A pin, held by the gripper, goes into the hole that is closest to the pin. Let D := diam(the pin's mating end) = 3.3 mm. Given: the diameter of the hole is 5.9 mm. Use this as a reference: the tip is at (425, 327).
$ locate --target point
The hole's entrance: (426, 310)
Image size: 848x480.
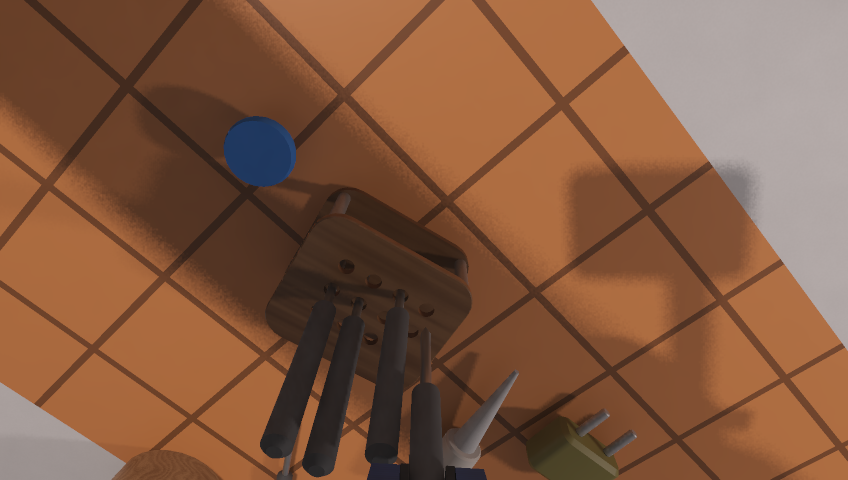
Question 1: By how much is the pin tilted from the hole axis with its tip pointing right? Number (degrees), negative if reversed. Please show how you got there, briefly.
Tip at (425, 327)
50 mm back along its center line: (425, 416)
If it were straight, that would be at (421, 436)
The difference has a component of 3.4 px right
At about 3.83 px/mm, that's 3.4 / 3.83 = 0.9 mm
Its back end leans asin(0.9 / 50) = 1° that way, so its tip points left
Final answer: -1
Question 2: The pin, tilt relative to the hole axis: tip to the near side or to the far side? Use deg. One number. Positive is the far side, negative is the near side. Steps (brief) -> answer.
Tip at (425, 327)
50 mm back along its center line: (425, 416)
If it were straight, that would be at (421, 436)
The difference has a component of 19.4 px to the near side
At about 2.9 px/mm, that's 19.4 / 2.9 = 6.7 mm
Its back end leans asin(6.7 / 50) = 8° that way, so its tip points to the far side
Final answer: 8
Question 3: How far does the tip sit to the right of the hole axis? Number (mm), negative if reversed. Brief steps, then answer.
Tip at (425, 327), hole at (426, 310)
Gap along the axis ≈ 11.1 mm
Pushed straight in, it lands at (426, 310)
Its miss has a component of 0.2 px left
Scale that way ≈ 2.72 px/mm
Offset = 0.2 / 2.72 = 0.1 mm
Final answer: -0.1
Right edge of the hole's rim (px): (434, 310)
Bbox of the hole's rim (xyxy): [418, 303, 434, 316]
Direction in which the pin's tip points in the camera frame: [0.00, -0.30, 0.95]
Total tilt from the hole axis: 8°
